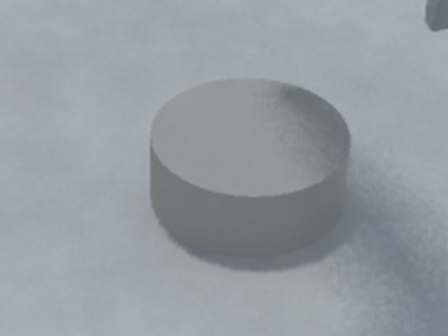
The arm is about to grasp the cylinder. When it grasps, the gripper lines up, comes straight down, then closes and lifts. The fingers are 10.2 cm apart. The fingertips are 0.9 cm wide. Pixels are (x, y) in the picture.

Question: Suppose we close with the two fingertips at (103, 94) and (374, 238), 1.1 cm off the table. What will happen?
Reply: It's held firmly, and lifts cleanly.
